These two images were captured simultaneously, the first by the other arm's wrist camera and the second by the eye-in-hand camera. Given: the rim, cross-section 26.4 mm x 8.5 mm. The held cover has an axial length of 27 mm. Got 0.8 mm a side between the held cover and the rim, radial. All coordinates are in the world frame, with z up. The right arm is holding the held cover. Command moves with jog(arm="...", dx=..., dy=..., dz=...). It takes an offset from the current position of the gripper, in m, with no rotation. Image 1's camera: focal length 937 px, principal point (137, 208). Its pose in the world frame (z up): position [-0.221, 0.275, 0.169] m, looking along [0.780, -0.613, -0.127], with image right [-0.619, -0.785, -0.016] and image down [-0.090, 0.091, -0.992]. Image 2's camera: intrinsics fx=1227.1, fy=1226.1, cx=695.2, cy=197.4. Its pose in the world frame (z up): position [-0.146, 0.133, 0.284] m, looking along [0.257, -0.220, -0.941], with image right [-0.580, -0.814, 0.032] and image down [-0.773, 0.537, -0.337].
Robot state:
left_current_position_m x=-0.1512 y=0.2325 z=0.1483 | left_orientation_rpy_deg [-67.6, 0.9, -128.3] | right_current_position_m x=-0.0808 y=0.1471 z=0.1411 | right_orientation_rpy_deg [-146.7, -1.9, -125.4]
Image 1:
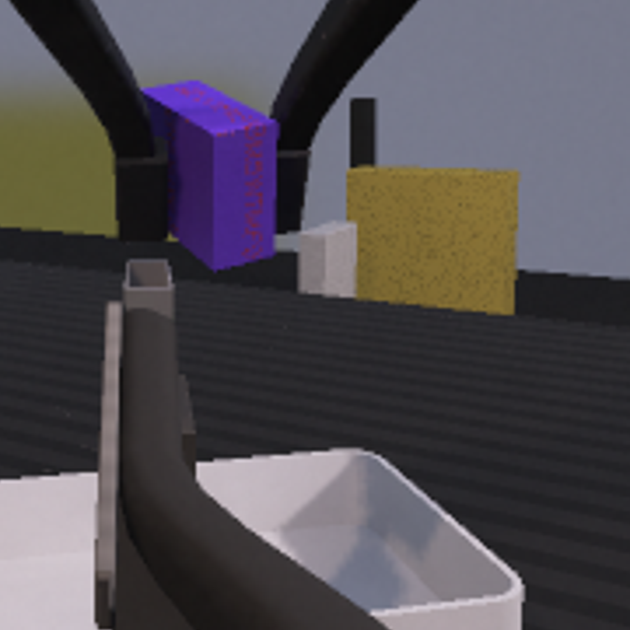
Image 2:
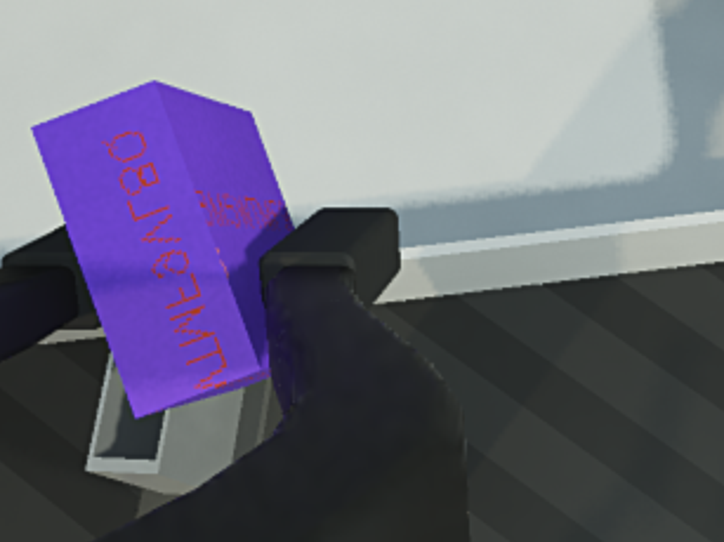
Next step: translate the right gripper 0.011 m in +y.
jog(arm="right", dx=0.0000, dy=0.0110, dz=0.0000)
